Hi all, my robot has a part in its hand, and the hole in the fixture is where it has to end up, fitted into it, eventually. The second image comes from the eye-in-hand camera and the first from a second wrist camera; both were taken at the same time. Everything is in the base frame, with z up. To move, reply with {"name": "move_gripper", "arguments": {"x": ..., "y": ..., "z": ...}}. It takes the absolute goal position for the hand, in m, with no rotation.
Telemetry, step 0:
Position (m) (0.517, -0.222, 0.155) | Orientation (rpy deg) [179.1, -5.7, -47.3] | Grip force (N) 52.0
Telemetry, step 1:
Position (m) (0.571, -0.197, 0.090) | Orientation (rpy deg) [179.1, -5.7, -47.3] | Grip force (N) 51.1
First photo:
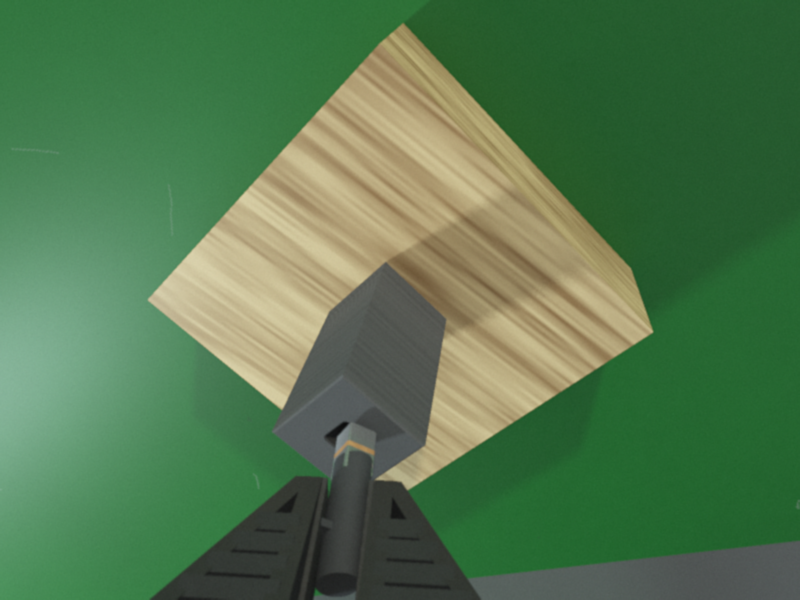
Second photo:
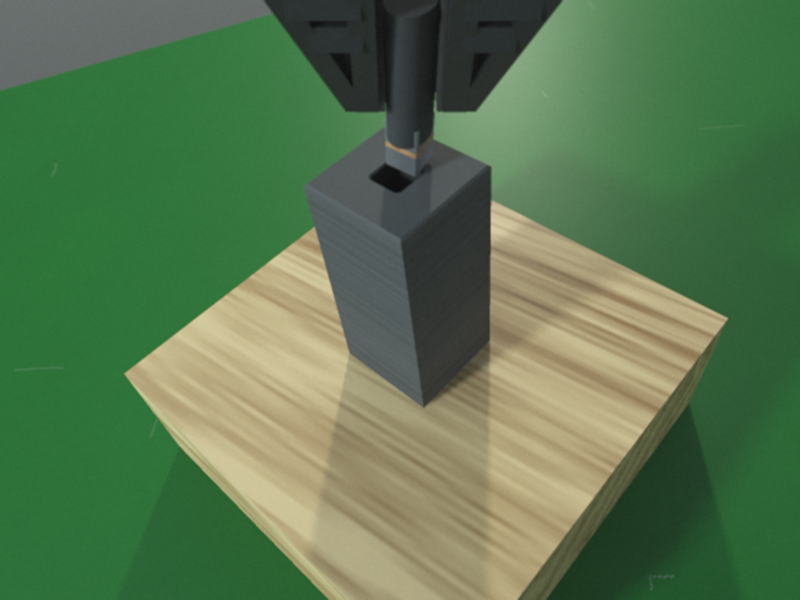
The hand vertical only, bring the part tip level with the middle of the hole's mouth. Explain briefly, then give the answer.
Now at (0.571, -0.197, 0.090)
Move by (0.000, 0.000, -0.001)
x: 0.571 + 0.000 = 0.571
y: -0.197 + 0.000 = -0.197
z: 0.090 - 0.001 = 0.089
Final answer: {"name": "move_gripper", "arguments": {"x": 0.571, "y": -0.197, "z": 0.089}}
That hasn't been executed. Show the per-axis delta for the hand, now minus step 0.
(0.054, 0.025, -0.065)
